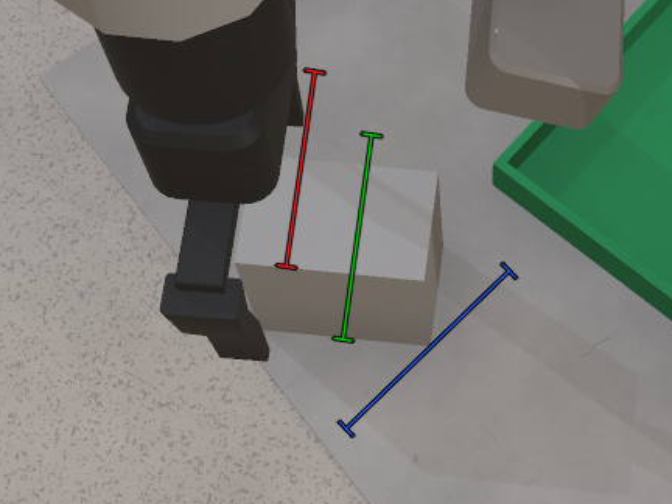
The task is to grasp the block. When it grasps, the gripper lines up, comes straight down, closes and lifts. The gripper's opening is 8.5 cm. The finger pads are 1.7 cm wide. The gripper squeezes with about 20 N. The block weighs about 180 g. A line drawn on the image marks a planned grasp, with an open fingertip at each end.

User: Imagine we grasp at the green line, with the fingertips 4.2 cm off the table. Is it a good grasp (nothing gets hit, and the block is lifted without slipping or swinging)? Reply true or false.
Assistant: true
